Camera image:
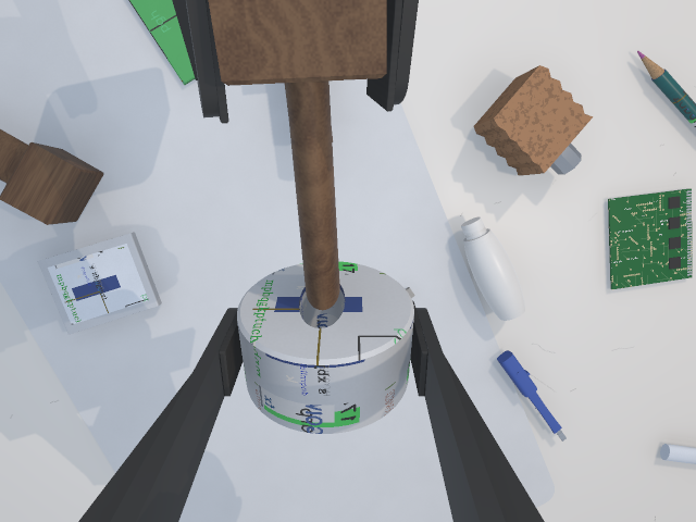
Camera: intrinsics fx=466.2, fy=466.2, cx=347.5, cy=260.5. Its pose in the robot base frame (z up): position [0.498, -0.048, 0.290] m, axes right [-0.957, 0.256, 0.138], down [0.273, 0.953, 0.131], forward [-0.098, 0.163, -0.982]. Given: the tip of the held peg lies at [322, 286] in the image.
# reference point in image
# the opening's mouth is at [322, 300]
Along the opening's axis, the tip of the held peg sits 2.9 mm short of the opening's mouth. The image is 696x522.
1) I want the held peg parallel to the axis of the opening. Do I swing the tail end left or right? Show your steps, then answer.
Leading end at [322, 286]
50 mm back along its center line: [309, 115]
If it were straight, that would be at [317, 114]
The difference has a component of 7.5 px left
At about 4.1 px/mm, that's 7.5 / 4.1 = 1.8 mm
Its tail end leans asin(1.8 / 50) = 2° that way, so its leading end points right
Final answer: right

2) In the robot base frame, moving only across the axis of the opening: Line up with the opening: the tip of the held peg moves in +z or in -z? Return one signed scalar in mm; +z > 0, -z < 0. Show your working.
Move right ≈ -0.3 mm, along [-0.97, 0.23, 0.08]
Move away from the camera ≈ -2.7 mm, along [-0.16, -0.34, -0.93]
z: -0.3 × 0.08 + -2.7 × -0.93 = 2.5 mm
Final answer: 2.5

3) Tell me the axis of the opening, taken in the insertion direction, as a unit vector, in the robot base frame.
[0.19, 0.91, -0.37]

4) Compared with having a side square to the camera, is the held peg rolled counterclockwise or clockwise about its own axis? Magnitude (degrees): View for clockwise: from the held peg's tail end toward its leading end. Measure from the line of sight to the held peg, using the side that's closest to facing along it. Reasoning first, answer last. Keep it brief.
Across its leading end, its midline runs from [305, 287] to [339, 285]
Square to the camera, that would run from [305, 288] to [339, 285]
So it's rolled about 2° clockwise
Final answer: 2° clockwise

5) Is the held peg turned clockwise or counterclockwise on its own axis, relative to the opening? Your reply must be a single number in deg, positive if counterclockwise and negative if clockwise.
3

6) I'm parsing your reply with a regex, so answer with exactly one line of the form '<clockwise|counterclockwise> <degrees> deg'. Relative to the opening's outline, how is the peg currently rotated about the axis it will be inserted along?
counterclockwise 3 deg

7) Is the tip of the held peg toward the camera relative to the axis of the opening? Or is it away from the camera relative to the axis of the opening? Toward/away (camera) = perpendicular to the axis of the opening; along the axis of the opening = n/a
away

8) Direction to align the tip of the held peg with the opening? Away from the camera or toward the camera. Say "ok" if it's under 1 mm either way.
toward

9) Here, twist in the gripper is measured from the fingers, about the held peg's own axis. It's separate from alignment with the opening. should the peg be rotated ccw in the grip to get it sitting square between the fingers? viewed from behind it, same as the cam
yes

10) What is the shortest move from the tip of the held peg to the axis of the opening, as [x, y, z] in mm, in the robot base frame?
[0.7, 0.9, 2.5]

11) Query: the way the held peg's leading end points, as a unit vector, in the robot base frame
[0.15, 0.91, -0.38]
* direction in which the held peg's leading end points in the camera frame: [0.04, 0.86, 0.50]
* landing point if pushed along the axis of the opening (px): [323, 295]
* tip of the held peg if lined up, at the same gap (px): [322, 291]
